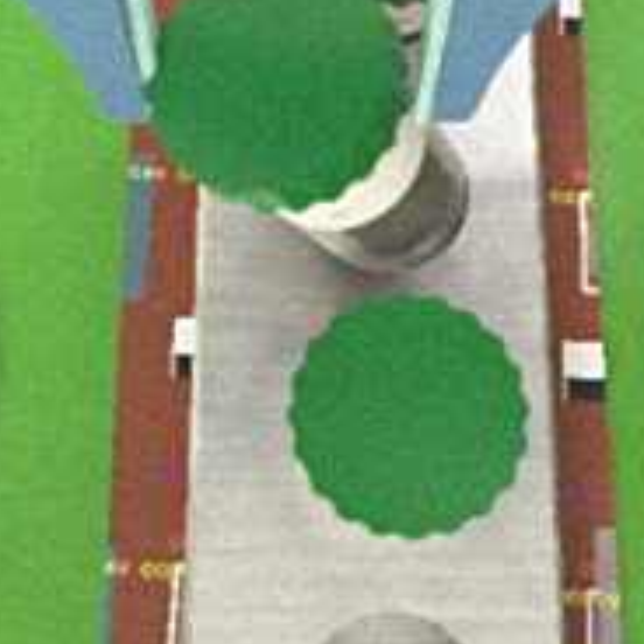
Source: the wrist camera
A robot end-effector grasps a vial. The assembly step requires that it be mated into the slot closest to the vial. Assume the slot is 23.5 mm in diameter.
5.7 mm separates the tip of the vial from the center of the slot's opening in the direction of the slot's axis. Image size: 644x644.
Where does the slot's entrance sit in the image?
(387, 190)

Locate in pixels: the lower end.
(388, 192)

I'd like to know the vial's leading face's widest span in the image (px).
145

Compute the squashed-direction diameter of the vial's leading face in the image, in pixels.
134

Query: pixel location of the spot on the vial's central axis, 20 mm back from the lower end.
(345, 149)

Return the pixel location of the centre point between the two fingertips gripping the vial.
(289, 105)

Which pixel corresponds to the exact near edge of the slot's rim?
(364, 268)

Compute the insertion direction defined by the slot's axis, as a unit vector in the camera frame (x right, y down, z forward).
[0.00, 0.33, 0.94]

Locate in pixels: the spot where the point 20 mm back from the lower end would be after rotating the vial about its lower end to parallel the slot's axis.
(401, 149)

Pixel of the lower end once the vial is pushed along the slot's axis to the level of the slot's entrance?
(385, 203)

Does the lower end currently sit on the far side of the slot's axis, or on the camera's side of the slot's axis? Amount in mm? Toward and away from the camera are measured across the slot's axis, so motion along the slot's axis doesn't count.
1.9 mm to the camera's side

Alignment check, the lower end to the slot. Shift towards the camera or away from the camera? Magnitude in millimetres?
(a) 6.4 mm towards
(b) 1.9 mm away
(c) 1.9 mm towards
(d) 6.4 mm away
b

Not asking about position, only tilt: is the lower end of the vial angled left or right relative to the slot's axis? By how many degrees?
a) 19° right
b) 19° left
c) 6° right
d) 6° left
a

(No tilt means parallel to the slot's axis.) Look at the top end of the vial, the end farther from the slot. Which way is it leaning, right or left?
Left
